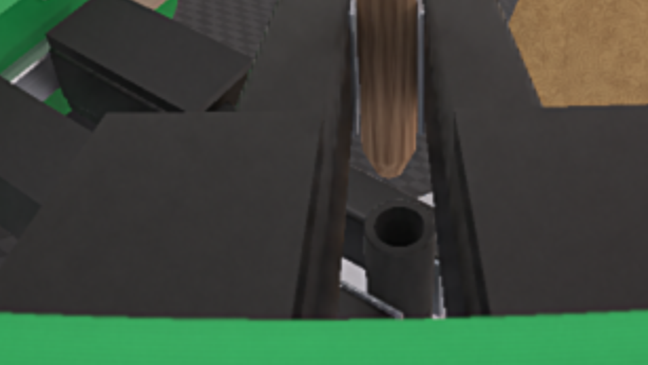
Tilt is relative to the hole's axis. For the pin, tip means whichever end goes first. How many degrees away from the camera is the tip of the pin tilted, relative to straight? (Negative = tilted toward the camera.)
-6°
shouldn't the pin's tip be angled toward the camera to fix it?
no
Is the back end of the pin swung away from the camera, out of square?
Yes
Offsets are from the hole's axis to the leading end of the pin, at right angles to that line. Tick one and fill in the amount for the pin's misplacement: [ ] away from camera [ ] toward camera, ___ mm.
Toward camera, 0.9 mm
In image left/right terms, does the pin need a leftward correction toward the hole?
No
